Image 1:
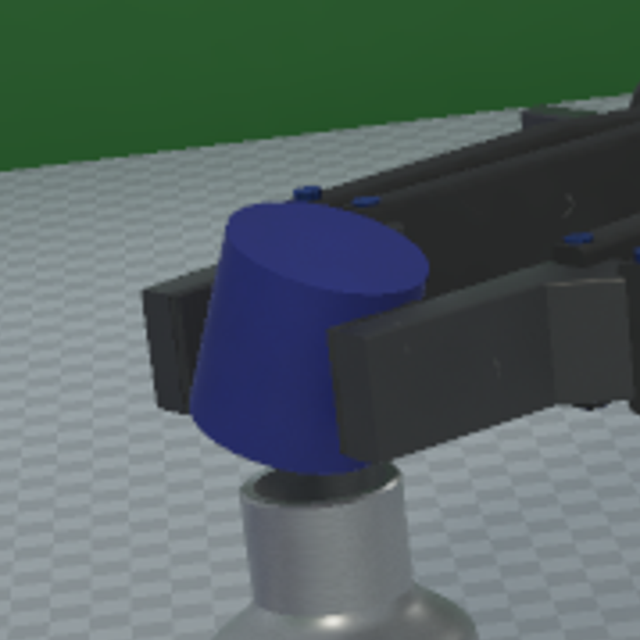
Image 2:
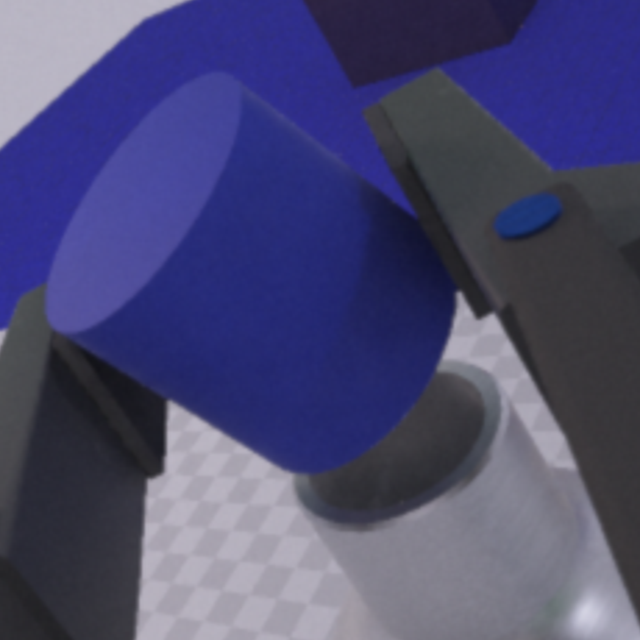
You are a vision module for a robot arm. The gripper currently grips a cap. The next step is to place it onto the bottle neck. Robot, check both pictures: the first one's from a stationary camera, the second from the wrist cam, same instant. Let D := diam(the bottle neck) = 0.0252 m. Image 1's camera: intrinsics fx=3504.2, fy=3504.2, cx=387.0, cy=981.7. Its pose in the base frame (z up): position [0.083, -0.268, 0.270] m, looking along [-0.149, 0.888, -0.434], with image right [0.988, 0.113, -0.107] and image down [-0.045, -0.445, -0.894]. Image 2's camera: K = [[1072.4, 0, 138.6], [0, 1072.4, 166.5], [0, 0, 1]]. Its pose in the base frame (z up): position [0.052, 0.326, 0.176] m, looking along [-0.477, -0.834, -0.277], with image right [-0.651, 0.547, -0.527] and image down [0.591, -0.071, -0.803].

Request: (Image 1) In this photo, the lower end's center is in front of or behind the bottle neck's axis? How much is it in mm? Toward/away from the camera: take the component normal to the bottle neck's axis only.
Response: 2.3 mm in front
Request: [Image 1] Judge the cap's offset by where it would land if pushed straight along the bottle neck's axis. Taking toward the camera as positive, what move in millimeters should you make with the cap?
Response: -2.3 mm
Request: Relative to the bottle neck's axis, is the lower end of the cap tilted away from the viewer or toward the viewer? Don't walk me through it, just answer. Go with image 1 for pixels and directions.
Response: away
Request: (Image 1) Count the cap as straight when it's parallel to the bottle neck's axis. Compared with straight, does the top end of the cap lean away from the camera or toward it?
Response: toward
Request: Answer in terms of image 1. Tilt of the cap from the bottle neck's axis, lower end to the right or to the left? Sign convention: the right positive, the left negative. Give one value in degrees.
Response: -18
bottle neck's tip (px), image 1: (319,479)
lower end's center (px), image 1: (287,426)
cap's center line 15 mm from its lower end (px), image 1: (307,336)
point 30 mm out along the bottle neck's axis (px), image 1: (296,288)
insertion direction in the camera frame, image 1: [0.11, 0.89, 0.43]
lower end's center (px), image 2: (348,344)
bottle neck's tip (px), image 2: (393,436)
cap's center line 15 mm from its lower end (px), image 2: (246,273)
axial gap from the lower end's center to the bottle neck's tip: 9.7 mm
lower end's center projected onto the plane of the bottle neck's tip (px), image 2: (390,410)
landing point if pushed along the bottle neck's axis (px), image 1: (294,487)
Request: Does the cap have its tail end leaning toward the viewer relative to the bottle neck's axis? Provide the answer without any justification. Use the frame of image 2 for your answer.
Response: yes
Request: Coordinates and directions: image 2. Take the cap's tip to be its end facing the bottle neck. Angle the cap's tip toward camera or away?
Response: toward
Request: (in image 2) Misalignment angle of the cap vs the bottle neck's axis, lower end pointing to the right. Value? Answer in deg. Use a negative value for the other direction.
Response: 20
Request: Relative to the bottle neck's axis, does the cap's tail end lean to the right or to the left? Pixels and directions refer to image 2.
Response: left
